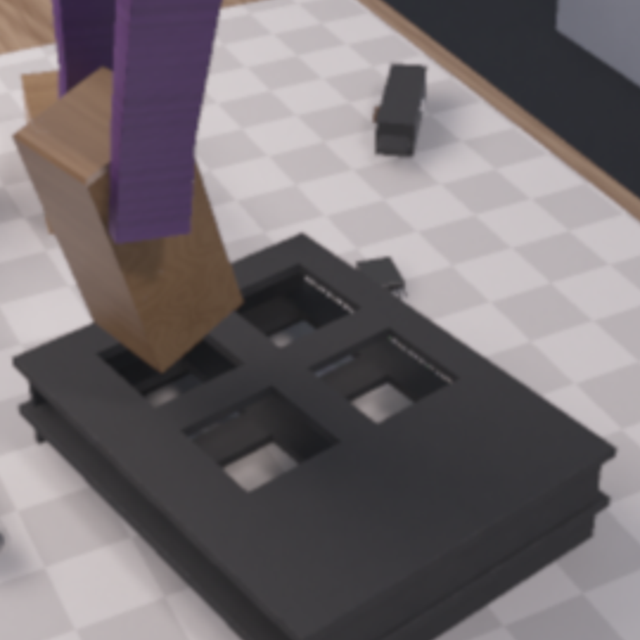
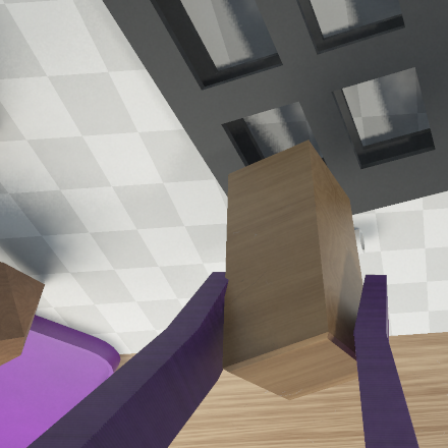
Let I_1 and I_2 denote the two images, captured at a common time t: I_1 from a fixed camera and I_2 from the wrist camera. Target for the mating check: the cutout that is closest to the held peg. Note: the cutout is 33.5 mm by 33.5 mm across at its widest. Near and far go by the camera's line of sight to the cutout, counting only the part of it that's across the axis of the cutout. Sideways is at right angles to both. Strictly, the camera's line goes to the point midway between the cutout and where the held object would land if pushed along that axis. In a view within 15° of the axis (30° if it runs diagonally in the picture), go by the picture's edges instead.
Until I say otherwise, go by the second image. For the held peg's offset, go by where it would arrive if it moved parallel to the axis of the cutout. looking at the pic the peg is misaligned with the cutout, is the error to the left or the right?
to the right
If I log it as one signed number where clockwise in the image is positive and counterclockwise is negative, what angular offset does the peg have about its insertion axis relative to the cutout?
-6°
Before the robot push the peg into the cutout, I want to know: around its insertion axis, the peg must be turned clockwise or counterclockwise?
Clockwise
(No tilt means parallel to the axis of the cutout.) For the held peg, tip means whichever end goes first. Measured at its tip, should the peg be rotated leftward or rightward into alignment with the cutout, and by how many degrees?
Rightward, 15°
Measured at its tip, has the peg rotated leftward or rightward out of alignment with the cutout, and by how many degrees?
Leftward, 15°
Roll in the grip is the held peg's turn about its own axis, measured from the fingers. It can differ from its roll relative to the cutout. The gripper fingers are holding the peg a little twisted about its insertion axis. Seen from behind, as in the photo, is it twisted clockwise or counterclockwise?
Counterclockwise
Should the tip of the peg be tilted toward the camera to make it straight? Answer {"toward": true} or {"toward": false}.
{"toward": false}
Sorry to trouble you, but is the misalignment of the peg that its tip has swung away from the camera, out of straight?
No
